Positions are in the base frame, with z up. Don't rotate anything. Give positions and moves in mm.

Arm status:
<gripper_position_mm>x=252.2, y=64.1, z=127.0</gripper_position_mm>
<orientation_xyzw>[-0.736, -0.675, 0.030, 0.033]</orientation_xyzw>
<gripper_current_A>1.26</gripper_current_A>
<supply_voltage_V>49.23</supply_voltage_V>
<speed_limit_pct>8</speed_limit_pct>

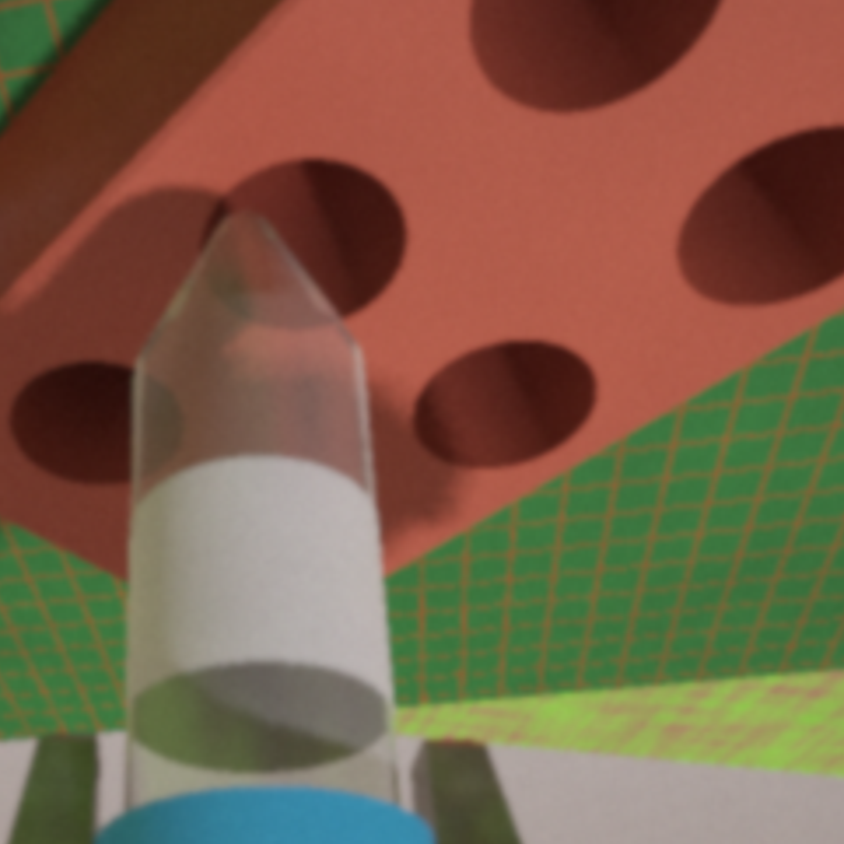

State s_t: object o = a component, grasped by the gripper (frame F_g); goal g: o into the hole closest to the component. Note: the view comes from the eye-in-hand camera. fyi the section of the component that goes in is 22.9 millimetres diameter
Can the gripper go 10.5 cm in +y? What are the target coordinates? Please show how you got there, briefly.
Now at x=252.2, y=64.1, z=127.0
Move by x=0.0, y=105.0, z=0.0
x: 252.2 + 0.0 = 252.2
y: 64.1 + 105.0 = 169.1
z: 127.0 + 0.0 = 127.0
=> x=252.2, y=169.1, z=127.0
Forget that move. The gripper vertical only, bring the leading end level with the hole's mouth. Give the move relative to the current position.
x=0.0, y=0.0, z=-3.4
